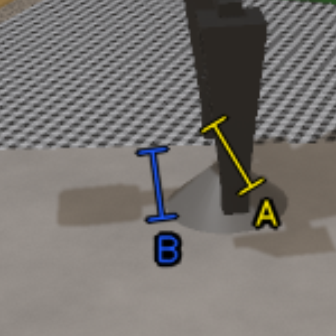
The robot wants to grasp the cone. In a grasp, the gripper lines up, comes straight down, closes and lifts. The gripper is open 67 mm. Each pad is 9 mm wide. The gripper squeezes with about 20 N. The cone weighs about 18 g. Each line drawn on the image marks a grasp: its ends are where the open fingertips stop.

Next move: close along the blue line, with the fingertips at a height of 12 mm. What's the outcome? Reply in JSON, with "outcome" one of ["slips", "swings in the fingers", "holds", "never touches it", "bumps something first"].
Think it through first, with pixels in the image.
Open fingertips: [152, 150] and [162, 218]
Way in: clear.
Between the pads: nothing. They close 11 mm short of it.
Answer: {"outcome": "never touches it"}
